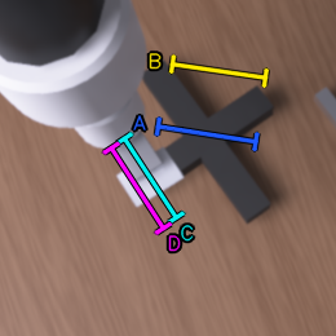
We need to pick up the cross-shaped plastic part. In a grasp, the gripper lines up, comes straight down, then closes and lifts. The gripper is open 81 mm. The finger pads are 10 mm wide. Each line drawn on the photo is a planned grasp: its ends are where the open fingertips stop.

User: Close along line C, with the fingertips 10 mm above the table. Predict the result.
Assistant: It's held firmly, and lifts cleanly.
